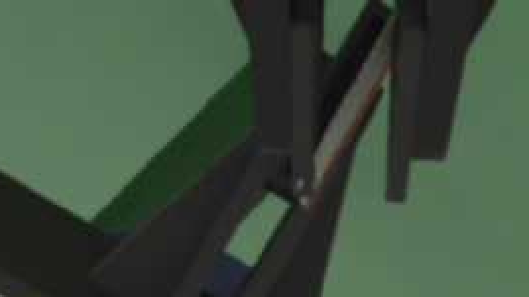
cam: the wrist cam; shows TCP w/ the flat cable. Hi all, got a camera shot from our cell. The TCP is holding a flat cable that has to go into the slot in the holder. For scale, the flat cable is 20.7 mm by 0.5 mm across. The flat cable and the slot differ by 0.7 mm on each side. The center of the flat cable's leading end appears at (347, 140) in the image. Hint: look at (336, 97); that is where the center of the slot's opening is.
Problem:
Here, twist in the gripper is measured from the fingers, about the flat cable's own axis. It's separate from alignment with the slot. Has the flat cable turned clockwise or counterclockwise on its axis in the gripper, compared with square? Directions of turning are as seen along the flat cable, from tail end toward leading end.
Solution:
clockwise
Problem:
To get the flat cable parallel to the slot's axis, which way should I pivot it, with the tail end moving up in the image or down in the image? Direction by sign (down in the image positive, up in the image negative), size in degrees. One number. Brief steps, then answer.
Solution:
Leading end at (347, 140)
20 mm back along its center line: (348, 112)
If it were straight, that would be at (367, 122)
The difference has a component of 10.6 px up in the image
At about 9.52 px/mm, that's 10.6 / 9.52 = 1.1 mm
Its tail end leans asin(1.1 / 20) = 3° that way, so its leading end points down in the image
Answer: +3
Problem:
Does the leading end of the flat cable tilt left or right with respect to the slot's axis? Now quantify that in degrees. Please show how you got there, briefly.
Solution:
Leading end at (347, 140)
20 mm back along its center line: (348, 112)
If it were straight, that would be at (367, 122)
The difference has a component of 19.0 px left
At about 9.05 px/mm, that's 19.0 / 9.05 = 2.1 mm
Its tail end leans asin(2.1 / 20) = 6° that way, so its leading end points right
Answer: right, 6°
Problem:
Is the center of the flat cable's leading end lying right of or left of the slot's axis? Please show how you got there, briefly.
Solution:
Leading end at (347, 140), slot at (336, 97)
Gap along the axis ≈ 0.4 mm
Pushed straight in, it lands at (347, 140)
Its miss has a component of 10.2 px right
Scale that way ≈ 7.86 px/mm
Offset = 10.2 / 7.86 = 1.3 mm
Answer: right
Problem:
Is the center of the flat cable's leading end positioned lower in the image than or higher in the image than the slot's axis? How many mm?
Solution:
lower, 5.3 mm
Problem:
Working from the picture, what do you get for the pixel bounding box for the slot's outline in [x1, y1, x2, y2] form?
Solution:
[286, 13, 388, 178]
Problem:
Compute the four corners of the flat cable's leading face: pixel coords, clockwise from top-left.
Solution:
(385, 68), (389, 70), (309, 211), (306, 209)
